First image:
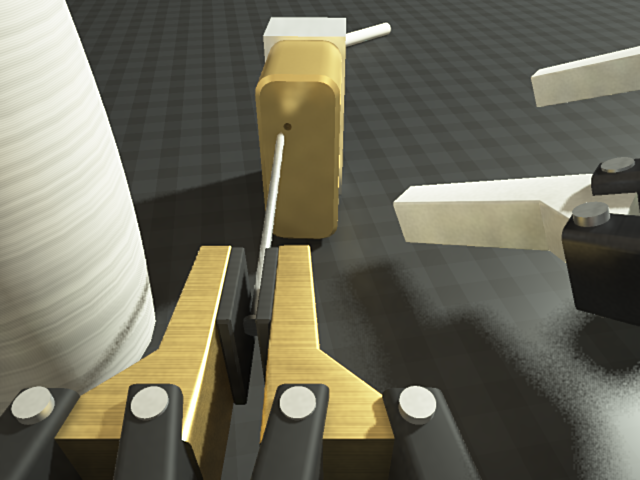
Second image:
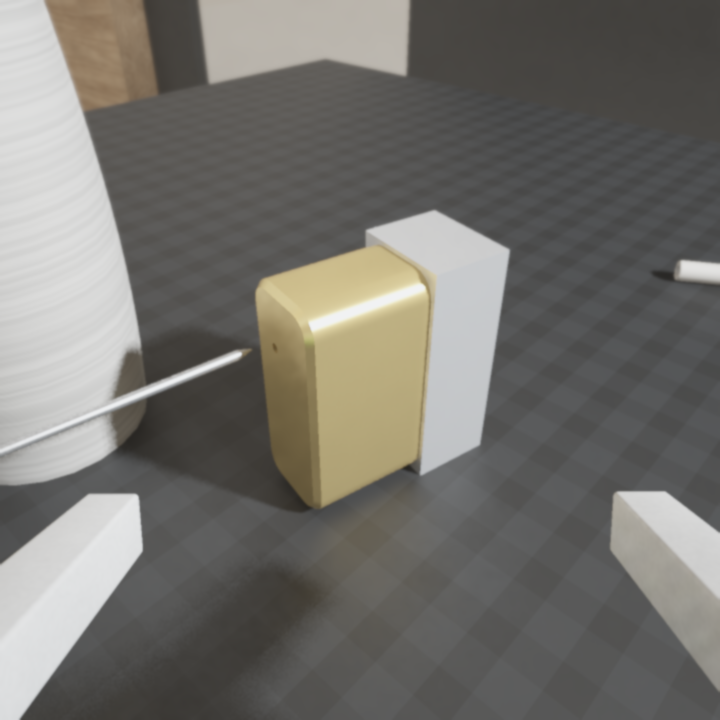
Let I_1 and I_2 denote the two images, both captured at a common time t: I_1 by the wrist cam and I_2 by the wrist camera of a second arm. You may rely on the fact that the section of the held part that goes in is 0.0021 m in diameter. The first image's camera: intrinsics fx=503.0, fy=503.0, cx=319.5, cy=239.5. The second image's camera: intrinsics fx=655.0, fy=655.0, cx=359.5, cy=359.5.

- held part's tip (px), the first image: (281,132)
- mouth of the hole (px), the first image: (287,126)
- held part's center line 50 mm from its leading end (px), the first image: (265,244)
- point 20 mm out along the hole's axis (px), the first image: (280,160)
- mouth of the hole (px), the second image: (275,348)
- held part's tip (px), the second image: (251,349)
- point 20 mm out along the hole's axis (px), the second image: (191,378)
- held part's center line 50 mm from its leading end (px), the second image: (16,444)
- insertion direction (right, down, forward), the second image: [0.83, -0.33, 0.46]
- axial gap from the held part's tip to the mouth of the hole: 0.0053 m
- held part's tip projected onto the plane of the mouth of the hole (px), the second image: (272,342)
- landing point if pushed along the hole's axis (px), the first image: (283,123)
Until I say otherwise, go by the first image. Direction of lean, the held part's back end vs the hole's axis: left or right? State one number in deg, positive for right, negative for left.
2
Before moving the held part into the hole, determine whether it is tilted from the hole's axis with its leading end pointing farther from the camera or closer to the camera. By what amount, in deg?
closer, 1°
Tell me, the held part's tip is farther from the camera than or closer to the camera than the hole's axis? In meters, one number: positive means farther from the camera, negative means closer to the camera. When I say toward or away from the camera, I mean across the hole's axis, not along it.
-0.0006
